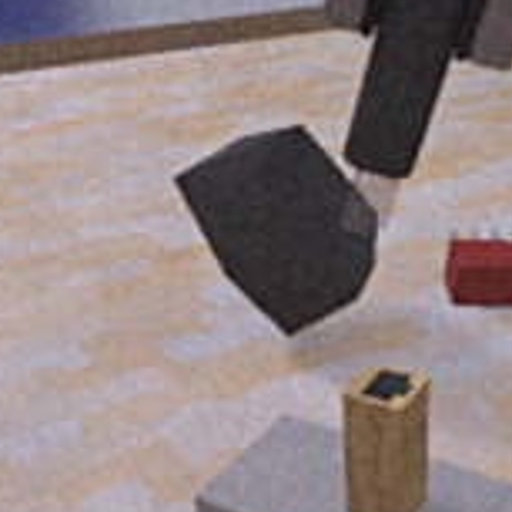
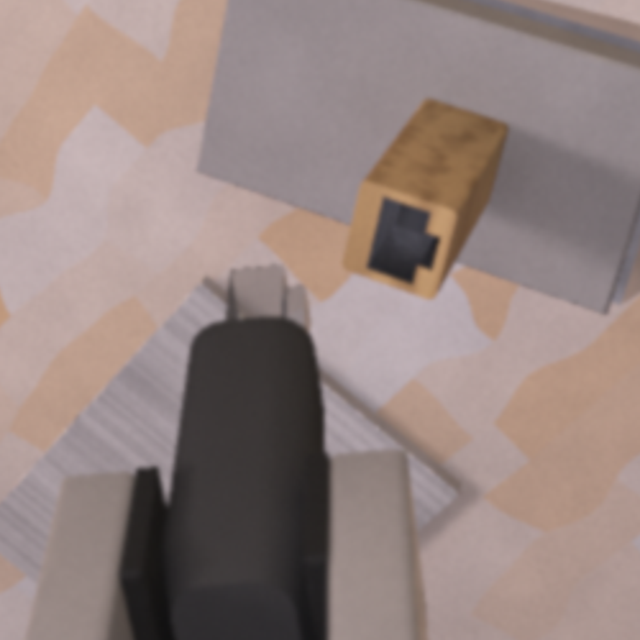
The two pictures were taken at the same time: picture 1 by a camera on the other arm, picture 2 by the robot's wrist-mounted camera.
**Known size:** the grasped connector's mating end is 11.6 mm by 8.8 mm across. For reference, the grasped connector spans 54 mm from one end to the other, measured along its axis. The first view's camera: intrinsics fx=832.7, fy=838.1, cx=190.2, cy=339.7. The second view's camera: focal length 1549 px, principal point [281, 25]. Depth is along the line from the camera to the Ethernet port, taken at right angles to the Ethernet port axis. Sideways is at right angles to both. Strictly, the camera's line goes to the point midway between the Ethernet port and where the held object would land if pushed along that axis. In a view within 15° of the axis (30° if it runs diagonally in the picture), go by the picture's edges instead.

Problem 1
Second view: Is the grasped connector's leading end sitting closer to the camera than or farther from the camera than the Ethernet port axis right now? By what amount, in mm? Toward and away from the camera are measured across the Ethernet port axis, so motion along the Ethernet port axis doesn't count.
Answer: closer, 2.8 mm
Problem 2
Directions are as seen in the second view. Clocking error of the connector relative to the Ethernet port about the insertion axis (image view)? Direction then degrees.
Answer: CCW 18 deg
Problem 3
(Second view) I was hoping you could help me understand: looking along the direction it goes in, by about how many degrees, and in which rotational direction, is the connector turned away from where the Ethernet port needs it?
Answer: 18° counterclockwise
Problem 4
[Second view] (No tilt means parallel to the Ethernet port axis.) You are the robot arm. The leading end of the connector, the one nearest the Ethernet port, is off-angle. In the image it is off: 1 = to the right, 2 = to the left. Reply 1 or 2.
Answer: 2
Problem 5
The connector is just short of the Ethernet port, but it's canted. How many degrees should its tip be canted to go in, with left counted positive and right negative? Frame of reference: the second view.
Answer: -19°
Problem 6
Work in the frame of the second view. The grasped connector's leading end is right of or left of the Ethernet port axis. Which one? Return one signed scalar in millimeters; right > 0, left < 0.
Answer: -9.6
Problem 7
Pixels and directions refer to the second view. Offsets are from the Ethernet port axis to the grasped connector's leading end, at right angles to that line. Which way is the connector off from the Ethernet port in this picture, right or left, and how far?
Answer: Left, 9.6 mm
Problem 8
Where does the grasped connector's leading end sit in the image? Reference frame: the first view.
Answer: [361, 218]
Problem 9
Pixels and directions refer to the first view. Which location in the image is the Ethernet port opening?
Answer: [385, 384]
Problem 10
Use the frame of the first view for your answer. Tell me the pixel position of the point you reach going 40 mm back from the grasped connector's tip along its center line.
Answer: [418, 31]
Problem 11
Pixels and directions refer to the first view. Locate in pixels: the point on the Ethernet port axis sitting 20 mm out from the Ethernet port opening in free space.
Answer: [385, 303]
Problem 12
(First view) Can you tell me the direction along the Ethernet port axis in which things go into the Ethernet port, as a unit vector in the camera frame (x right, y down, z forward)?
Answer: [0.12, 0.88, 0.47]
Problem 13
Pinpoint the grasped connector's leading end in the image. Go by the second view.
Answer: [263, 305]
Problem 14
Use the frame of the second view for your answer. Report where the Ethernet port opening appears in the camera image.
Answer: [398, 240]
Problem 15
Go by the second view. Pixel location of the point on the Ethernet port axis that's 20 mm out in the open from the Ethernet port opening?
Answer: [355, 306]
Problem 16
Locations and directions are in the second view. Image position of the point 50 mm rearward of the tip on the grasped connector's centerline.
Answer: [241, 615]
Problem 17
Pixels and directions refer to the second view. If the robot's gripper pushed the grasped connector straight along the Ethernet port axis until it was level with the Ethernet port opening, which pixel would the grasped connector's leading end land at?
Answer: [352, 188]
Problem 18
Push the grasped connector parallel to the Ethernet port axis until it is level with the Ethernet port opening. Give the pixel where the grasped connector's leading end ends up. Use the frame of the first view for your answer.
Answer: [364, 364]
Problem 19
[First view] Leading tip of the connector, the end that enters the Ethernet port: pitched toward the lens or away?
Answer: Away
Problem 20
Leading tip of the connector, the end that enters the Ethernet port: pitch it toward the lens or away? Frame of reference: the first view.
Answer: Toward the lens
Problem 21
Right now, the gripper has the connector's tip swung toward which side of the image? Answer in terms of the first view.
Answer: Left
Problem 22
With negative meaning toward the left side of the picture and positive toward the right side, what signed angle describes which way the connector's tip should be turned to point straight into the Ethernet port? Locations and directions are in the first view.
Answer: +16°
